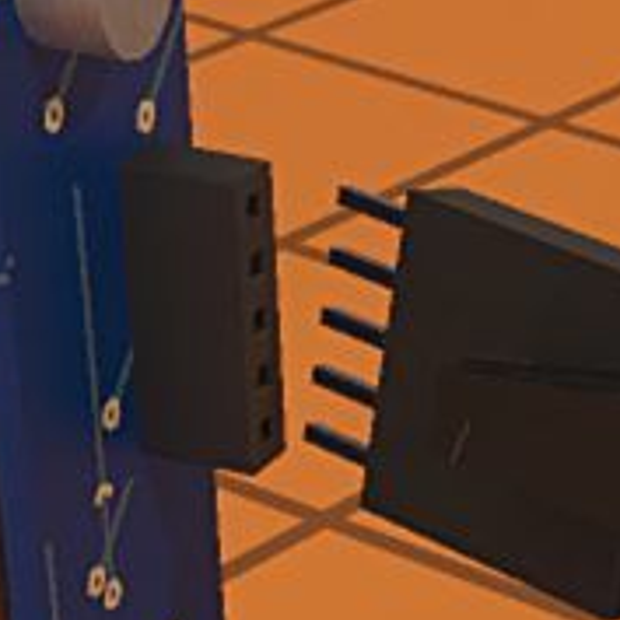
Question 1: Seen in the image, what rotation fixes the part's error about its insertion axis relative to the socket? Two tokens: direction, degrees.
anticlockwise 15
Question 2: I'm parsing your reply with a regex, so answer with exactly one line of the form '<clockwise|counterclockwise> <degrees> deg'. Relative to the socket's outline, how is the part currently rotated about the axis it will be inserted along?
clockwise 15 deg
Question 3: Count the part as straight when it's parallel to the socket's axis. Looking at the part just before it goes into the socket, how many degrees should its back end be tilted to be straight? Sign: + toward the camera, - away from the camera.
-18°
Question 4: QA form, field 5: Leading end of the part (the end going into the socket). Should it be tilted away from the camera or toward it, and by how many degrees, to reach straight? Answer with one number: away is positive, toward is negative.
-18°
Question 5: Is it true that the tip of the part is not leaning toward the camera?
Yes
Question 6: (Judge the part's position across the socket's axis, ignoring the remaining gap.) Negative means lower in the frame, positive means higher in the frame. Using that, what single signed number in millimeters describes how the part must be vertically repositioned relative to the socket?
-1 mm
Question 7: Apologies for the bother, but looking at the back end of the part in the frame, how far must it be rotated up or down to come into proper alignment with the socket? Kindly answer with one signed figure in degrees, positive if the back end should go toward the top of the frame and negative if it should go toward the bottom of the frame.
+8°
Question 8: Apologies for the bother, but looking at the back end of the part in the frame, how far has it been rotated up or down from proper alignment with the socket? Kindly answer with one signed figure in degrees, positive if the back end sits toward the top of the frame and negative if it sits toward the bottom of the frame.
-8°
